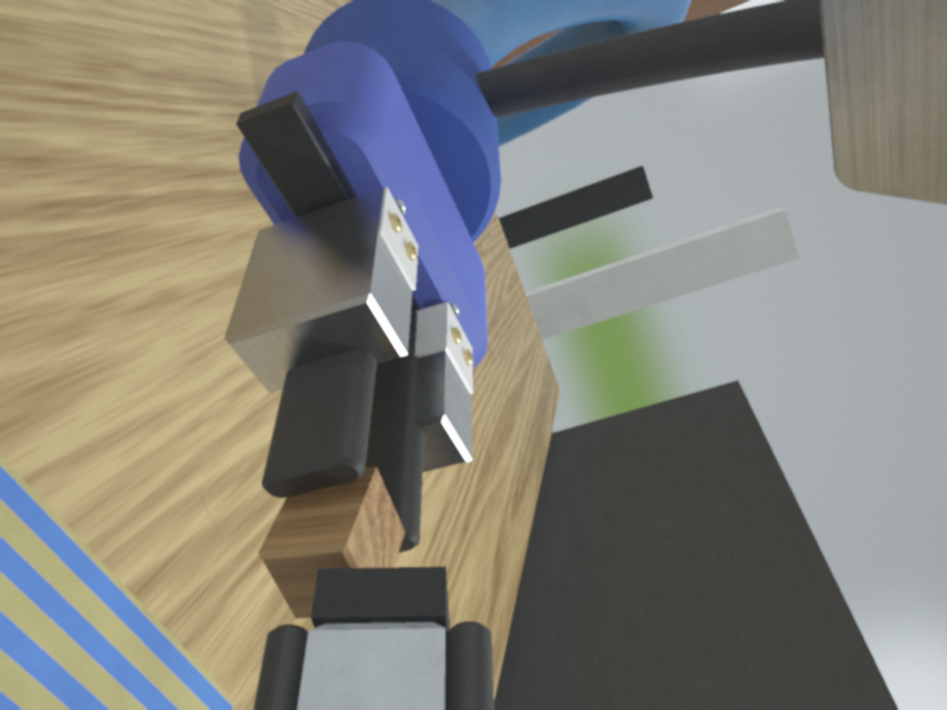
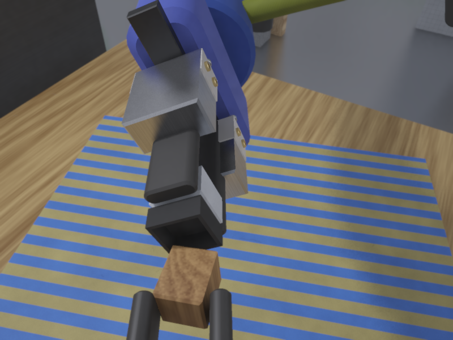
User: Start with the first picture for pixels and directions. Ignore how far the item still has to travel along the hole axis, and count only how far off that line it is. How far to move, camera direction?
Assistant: 2.2 mm toward the camera.

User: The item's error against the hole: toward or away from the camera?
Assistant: Away

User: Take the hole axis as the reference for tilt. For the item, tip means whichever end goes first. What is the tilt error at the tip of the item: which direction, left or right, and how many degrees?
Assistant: Left, 11°

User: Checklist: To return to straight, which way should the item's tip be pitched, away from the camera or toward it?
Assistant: The tip should be pitched 10° away from the camera.

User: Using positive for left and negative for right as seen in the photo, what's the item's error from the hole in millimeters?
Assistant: +11.6 mm

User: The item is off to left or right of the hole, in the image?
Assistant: Left

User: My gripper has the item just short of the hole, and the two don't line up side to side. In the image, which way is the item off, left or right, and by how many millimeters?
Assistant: Left, 11.6 mm
